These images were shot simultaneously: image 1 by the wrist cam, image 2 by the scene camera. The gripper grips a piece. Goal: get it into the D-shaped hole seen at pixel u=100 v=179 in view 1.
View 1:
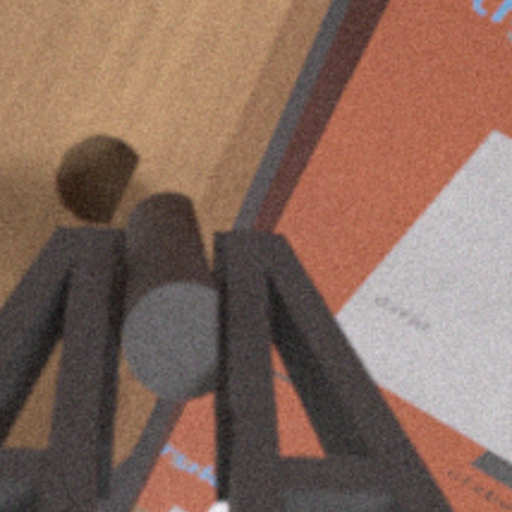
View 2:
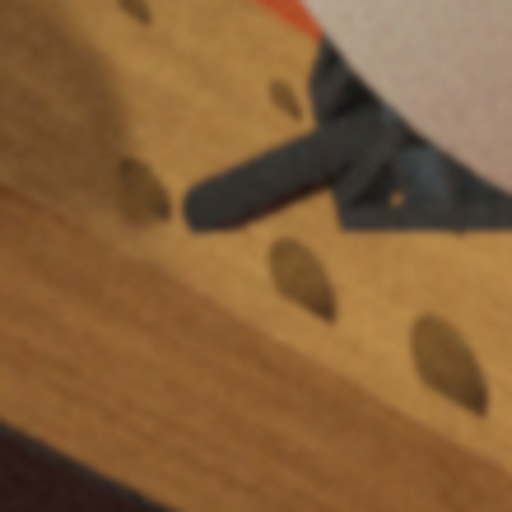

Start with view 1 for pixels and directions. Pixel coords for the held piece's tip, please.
[167, 234]
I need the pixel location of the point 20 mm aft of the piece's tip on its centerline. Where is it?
[176, 292]
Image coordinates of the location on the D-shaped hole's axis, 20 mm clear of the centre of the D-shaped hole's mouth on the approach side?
[53, 150]
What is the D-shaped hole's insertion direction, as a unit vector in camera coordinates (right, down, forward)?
[0.13, 0.21, 0.97]
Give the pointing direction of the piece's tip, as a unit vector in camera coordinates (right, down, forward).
[-0.03, -0.06, 1.00]
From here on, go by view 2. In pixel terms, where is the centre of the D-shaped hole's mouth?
[146, 191]
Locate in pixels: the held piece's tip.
[209, 214]
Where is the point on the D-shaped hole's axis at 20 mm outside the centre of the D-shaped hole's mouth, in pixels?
[291, 107]
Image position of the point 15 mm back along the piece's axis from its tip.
[300, 173]
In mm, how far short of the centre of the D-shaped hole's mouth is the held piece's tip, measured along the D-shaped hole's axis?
10 mm
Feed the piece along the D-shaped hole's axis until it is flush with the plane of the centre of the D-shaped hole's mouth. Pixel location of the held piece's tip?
[138, 255]
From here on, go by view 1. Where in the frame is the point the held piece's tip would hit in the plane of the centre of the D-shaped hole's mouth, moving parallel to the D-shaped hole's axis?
[182, 241]
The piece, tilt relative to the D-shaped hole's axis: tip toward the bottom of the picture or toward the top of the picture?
up
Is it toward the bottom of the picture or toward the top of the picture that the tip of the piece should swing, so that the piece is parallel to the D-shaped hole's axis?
down
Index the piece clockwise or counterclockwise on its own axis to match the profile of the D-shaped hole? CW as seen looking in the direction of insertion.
clockwise
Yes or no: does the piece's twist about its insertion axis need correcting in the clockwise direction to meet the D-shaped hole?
Yes
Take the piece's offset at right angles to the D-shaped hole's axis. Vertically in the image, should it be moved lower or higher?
Higher
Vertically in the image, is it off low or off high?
Low
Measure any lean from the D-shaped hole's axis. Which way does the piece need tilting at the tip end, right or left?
Right
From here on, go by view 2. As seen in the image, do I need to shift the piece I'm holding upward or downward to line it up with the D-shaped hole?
upward
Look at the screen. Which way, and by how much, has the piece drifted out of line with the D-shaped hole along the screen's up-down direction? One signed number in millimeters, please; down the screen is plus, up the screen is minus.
+5 mm
